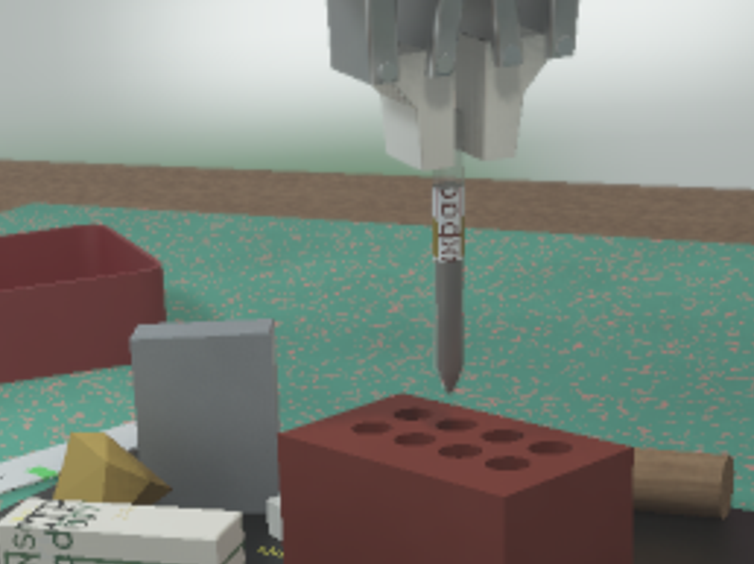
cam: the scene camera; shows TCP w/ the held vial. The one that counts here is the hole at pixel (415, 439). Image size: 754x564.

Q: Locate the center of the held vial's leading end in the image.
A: (450, 394)
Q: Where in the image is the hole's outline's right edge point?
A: (436, 438)
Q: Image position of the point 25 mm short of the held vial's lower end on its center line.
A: (449, 306)
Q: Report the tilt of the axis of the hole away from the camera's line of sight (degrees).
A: 72°
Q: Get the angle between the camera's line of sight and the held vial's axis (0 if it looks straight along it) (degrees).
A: 70°
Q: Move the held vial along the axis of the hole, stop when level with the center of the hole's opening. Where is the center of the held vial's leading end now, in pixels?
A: (450, 433)
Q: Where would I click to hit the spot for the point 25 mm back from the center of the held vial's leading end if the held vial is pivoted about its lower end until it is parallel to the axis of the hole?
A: (448, 304)
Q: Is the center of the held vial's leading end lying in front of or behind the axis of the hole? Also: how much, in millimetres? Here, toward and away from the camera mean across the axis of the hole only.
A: Unclear from this view: probably between 1.0 mm behind and 12.0 mm behind. A closer look or another angle would help.
